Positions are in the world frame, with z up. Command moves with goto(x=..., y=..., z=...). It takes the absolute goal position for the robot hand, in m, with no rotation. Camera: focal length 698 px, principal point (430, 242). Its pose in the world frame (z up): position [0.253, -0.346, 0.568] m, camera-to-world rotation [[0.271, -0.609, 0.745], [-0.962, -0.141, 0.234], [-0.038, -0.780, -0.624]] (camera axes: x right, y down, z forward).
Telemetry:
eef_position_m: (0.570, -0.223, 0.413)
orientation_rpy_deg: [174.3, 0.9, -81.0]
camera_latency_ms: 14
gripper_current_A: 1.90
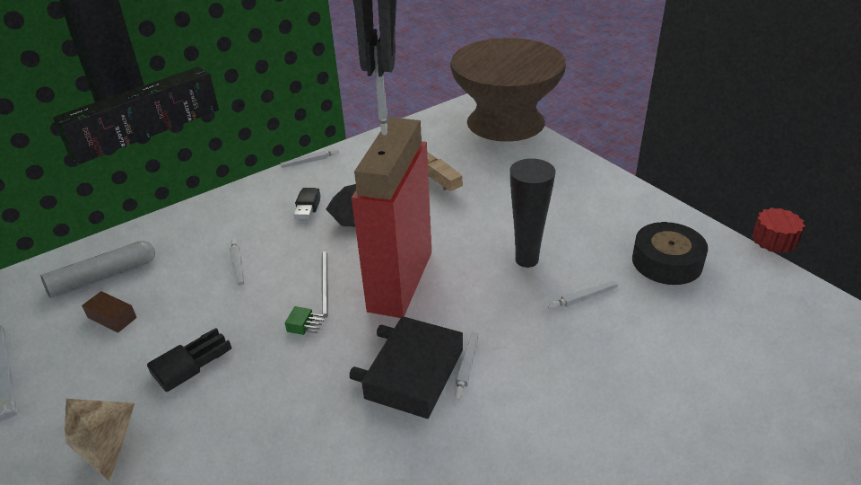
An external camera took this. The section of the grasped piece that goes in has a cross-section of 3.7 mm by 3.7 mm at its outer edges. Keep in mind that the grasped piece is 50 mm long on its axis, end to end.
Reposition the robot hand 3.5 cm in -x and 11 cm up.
goto(x=0.535, y=-0.223, z=0.523)
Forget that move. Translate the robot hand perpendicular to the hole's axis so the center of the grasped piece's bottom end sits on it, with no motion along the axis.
goto(x=0.569, y=-0.221, z=0.413)
